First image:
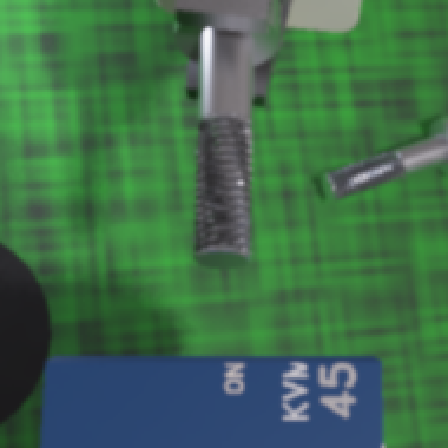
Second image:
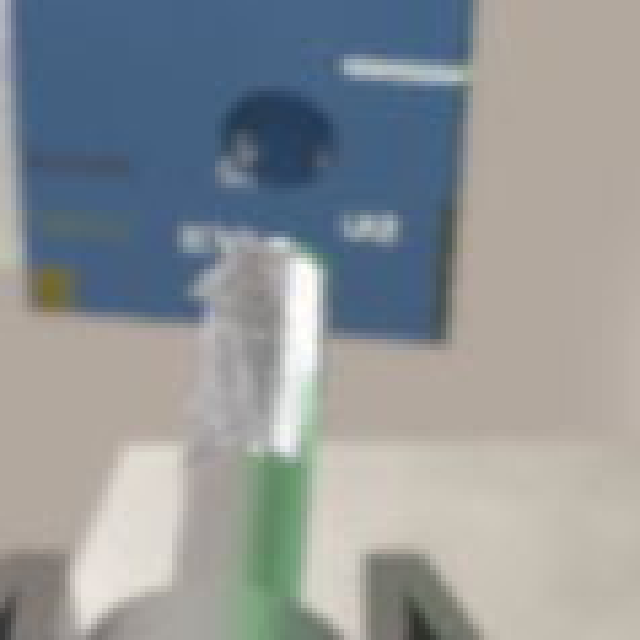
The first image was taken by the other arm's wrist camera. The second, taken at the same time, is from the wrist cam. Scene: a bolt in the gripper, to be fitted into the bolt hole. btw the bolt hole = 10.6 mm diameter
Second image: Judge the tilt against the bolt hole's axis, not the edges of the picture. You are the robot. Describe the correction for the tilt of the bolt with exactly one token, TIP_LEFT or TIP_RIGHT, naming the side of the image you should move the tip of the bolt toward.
TIP_RIGHT
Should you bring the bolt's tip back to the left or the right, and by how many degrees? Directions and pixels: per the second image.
The right, 3°
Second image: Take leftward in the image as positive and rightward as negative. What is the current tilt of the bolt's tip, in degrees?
3°
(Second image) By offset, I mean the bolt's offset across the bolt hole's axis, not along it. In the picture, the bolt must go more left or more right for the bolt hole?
More left
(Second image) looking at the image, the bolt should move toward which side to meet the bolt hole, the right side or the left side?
the left side
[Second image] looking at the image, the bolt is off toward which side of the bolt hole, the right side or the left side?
the right side
